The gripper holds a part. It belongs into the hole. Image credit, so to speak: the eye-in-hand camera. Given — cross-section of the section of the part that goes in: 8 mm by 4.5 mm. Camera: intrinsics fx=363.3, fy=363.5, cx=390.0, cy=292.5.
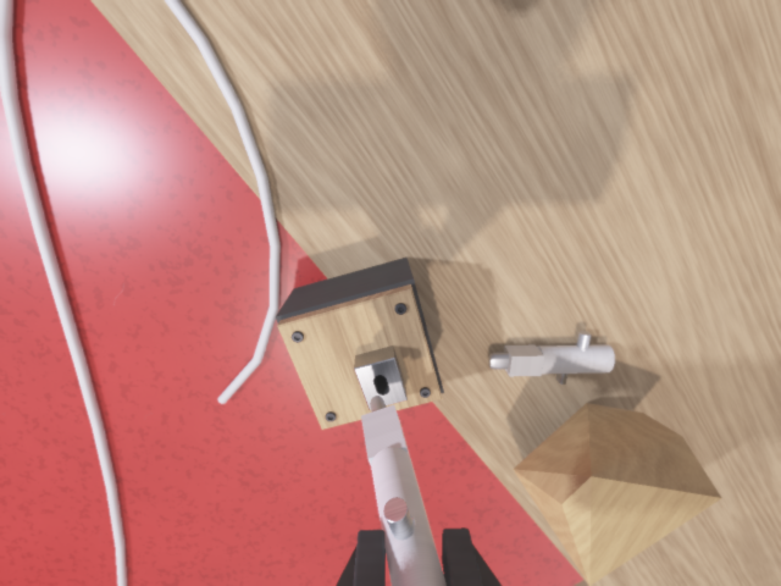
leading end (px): (377, 402)
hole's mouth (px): (381, 385)
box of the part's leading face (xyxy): [371, 395, 384, 409]
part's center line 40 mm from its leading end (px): (407, 534)
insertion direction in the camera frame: [-0.04, -0.35, 0.94]
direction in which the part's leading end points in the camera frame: [-0.19, -0.46, 0.87]
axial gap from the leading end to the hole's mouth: 9 mm
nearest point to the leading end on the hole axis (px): (381, 401)
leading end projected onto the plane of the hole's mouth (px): (377, 386)
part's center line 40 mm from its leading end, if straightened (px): (378, 522)
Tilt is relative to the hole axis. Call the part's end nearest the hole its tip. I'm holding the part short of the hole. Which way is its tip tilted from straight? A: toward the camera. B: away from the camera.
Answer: A
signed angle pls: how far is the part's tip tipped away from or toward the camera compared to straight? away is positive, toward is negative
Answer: -8°
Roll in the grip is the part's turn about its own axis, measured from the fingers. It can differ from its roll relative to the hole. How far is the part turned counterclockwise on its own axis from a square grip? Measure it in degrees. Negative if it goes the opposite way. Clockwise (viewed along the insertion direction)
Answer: +13
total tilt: 12°
